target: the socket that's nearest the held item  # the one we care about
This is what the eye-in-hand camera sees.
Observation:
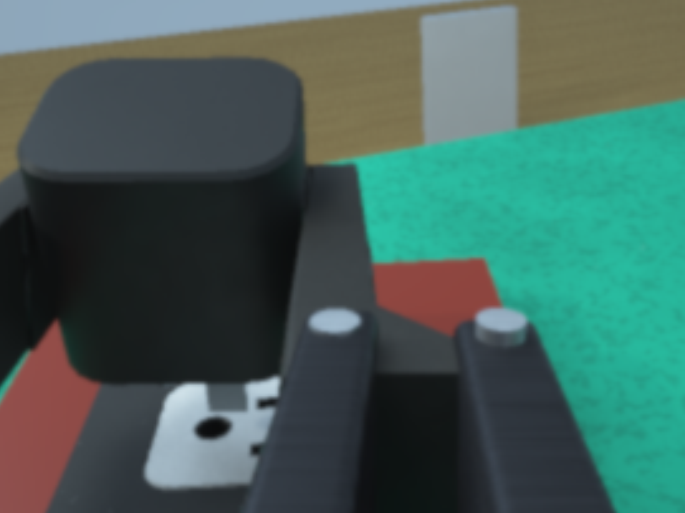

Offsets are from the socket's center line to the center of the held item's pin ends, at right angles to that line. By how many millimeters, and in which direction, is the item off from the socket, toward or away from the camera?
2 mm away from the camera
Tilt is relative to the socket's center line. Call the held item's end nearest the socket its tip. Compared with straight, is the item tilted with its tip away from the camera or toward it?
It's tilted with its tip away from the camera.
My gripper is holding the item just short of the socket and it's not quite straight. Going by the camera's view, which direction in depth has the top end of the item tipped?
Toward the camera
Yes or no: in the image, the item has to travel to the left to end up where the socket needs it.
No
